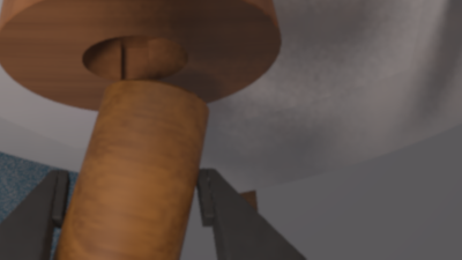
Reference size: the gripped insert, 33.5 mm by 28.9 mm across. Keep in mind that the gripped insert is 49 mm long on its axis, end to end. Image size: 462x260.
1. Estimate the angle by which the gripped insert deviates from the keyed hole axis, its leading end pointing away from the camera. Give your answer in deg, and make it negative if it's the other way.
1

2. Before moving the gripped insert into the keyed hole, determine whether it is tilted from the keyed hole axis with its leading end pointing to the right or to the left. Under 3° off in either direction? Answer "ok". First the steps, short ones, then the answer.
Leading end at (157, 100)
30 mm back along its center line: (130, 206)
If it were straight, that would be at (161, 209)
The difference has a component of 30.5 px to the left
At about 4.13 px/mm, that's 30.5 / 4.13 = 7.4 mm
Its back end leans asin(7.4 / 30) = 14° that way, so its leading end points to the right
=> Right
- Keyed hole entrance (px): (135, 61)

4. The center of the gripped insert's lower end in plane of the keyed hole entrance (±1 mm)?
No
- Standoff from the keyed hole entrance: 12.3 mm
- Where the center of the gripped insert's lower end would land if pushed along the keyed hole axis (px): (155, 61)
